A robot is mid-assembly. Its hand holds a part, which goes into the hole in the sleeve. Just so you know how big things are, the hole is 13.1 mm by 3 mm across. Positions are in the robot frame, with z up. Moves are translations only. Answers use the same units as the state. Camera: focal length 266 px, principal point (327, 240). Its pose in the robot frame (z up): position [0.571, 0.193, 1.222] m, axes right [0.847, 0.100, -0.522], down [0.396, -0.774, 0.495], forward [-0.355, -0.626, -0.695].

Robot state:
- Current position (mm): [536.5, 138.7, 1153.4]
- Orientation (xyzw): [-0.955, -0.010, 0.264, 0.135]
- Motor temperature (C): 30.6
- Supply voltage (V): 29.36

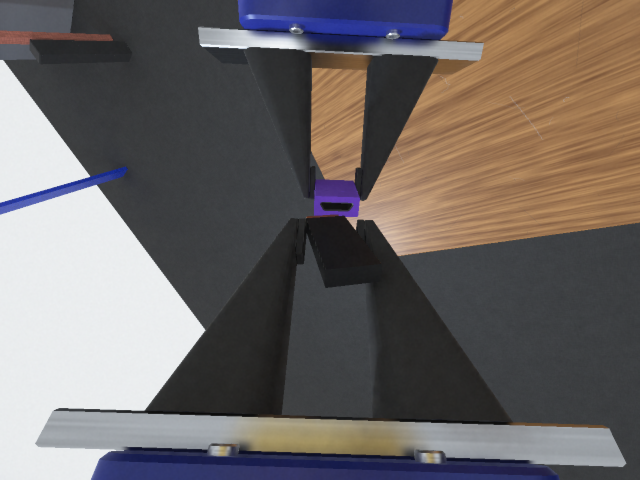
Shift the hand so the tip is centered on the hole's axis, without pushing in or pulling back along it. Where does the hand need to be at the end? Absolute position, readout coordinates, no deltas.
[541.6, 139.2, 1150.1]
